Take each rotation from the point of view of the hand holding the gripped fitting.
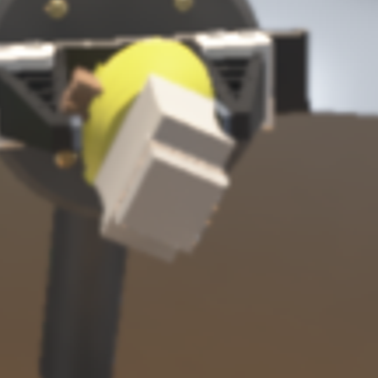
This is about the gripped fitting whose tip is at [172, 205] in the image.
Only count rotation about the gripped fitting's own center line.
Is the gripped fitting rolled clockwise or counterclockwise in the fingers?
counterclockwise
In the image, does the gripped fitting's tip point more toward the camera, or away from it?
toward
